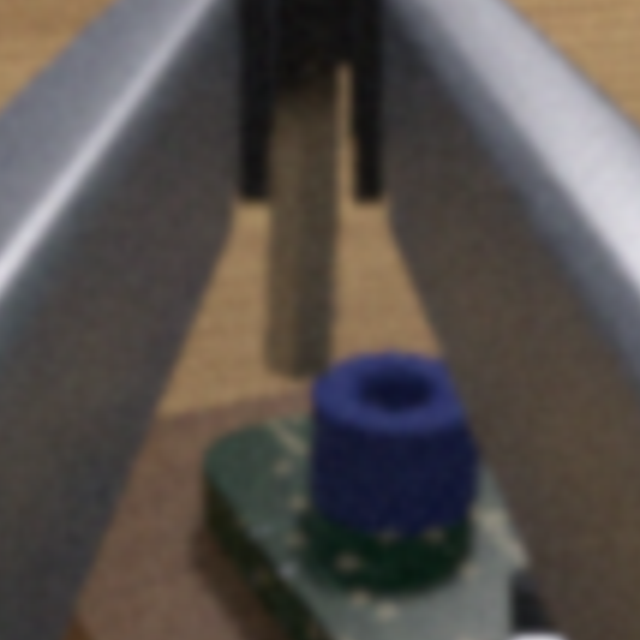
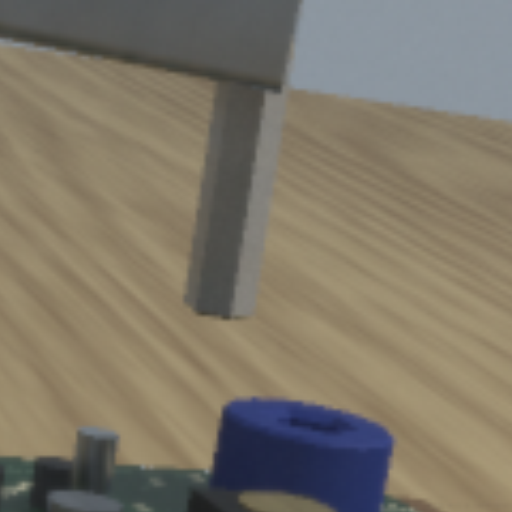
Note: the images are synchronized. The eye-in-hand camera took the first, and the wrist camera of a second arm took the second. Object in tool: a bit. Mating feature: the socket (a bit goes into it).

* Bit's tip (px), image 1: (299, 366)
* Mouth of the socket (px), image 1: (395, 388)
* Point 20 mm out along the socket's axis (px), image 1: (398, 153)
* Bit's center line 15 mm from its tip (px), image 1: (305, 182)
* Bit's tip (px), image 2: (217, 312)
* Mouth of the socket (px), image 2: (309, 419)
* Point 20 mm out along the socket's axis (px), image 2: (352, 182)
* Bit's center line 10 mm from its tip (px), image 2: (235, 197)
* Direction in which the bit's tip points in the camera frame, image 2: [-0.15, 0.98, 0.14]
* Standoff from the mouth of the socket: 6 mm
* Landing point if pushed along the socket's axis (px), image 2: (205, 381)
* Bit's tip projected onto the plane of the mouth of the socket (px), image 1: (298, 441)

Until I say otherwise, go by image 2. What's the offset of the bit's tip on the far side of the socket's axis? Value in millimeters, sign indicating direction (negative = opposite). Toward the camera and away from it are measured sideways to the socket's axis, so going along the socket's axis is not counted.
8

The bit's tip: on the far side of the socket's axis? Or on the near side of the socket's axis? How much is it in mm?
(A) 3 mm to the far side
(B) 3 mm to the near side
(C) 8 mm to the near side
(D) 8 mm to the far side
D

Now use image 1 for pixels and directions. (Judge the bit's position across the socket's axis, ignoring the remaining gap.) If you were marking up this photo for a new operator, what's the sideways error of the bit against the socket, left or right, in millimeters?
Left, 8 mm

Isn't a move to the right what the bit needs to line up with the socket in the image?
Yes

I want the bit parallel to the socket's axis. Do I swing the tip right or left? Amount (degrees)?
Right, 1 degree

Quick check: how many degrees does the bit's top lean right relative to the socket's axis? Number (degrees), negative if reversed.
1
